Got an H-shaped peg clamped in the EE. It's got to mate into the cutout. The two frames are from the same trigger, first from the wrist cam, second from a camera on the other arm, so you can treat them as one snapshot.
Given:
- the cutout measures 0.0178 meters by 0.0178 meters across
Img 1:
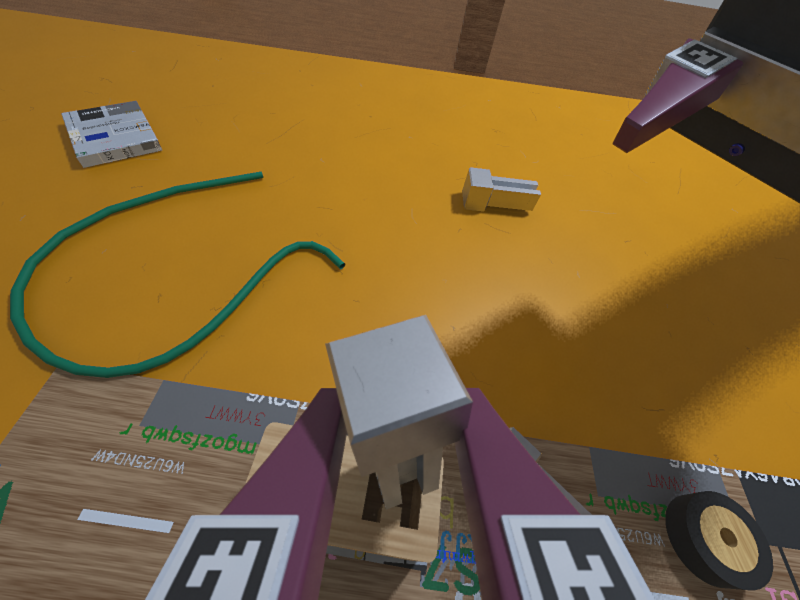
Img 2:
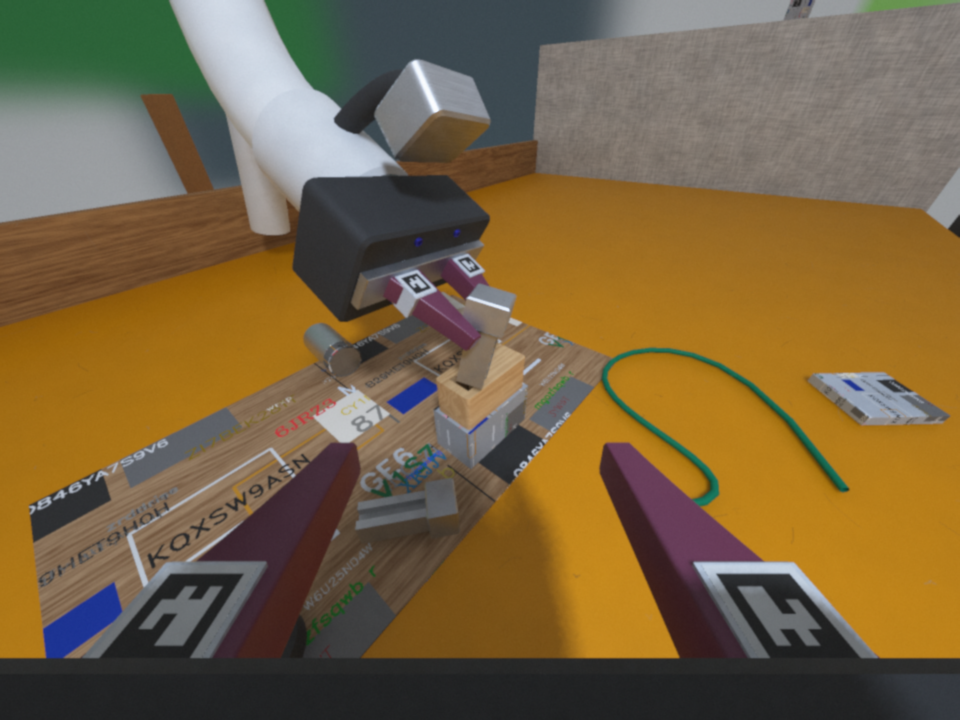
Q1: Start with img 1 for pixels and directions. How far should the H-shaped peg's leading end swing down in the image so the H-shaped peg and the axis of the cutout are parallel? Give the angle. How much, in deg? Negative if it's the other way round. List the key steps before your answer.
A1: Leading end at (403, 471)
50 mm back along its center line: (395, 390)
If it were straight, that would be at (433, 426)
The difference has a component of 36.5 px up in the image
At about 4.6 px/mm, that's 36.5 / 4.6 = 7.9 mm
Its top leans asin(7.9 / 50) = 9° that way, so its leading end points down in the image
=> -9

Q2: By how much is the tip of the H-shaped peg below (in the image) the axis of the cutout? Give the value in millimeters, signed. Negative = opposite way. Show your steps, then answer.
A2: Leading end at (403, 471), cutout at (394, 492)
Gap along the axis ≈ 5.0 mm
Pushed straight in, it lands at (401, 474)
Its miss has a component of 18.6 px up in the image
Scale that way ≈ 3.39 px/mm
Offset = 18.6 / 3.39 = 5.5 mm
=> -5.5

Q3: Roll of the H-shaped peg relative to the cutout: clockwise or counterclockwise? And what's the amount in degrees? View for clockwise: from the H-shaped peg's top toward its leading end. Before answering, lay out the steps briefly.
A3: Across its leading end, its midline runs from (377, 481) to (428, 462)
Matched to the cutout, that would run from (377, 467) to (430, 475)
So it's rolled about 27° counterclockwise
=> 27 degrees counterclockwise

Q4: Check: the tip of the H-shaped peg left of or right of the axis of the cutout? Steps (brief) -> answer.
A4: Leading end at (403, 471), cutout at (394, 492)
Gap along the axis ≈ 5.0 mm
Pushed straight in, it lands at (401, 474)
Its miss has a component of 7.2 px right
Scale that way ≈ 3.03 px/mm
Offset = 7.2 / 3.03 = 2.4 mm
=> Right

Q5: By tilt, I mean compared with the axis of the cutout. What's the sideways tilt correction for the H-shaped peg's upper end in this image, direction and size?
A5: Right, 9°

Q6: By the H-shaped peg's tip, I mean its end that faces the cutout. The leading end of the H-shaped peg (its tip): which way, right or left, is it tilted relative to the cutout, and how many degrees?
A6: Right, 9°

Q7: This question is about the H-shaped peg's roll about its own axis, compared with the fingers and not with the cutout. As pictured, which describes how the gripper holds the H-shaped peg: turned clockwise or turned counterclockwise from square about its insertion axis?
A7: It's held turned counterclockwise from square.

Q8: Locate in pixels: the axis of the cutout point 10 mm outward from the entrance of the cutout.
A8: (397, 488)

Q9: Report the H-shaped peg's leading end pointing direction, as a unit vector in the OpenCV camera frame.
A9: [0.04, 0.70, 0.72]

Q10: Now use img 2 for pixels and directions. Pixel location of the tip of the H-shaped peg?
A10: (472, 377)

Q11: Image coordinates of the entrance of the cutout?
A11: (467, 378)

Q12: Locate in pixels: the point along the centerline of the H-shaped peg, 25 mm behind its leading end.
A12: (480, 345)

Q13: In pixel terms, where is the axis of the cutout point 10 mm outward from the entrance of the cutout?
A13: (467, 366)

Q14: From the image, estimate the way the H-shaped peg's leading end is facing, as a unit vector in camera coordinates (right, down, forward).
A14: [-0.21, 0.81, 0.55]

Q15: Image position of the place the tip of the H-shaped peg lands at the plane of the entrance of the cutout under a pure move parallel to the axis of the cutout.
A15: (472, 383)
